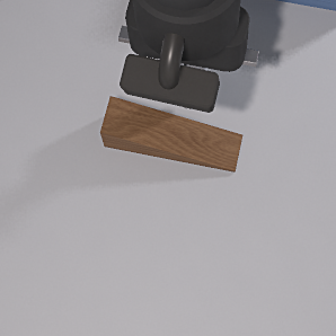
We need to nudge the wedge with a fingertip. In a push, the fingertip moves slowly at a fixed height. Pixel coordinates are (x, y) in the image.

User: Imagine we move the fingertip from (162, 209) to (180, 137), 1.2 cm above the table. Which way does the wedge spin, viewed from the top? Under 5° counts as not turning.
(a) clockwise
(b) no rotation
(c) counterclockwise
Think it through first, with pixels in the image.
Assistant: In the image, it goes mostly up.
The center of mass is at (155, 133).
The push's line passes right of the center of mass.
Pushing up, right of the center of mass, turns it counterclockwise.
Answer: c
